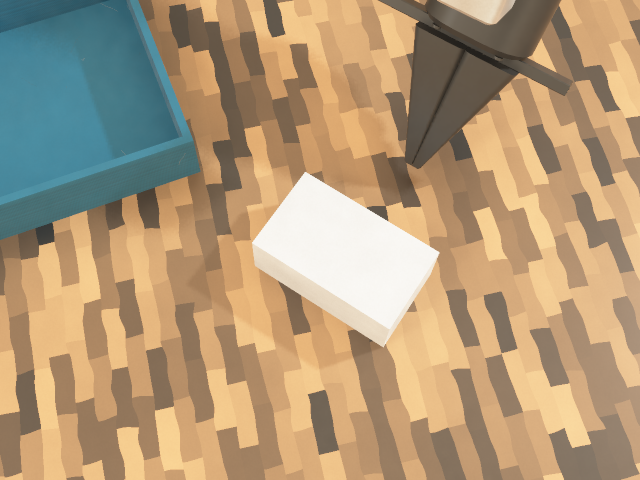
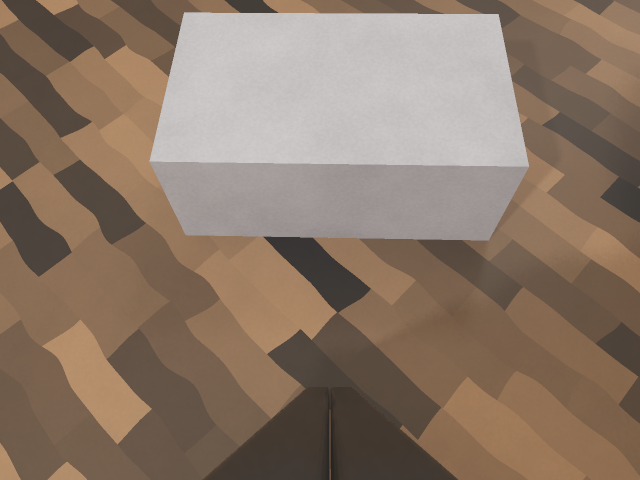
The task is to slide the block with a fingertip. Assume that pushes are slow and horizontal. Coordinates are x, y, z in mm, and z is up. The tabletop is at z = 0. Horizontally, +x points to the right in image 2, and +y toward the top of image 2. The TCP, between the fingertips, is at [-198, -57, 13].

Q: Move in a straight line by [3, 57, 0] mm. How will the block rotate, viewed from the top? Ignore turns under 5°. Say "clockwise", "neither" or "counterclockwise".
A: neither

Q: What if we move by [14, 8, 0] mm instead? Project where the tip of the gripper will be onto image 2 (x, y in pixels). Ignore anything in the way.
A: [397, 361]
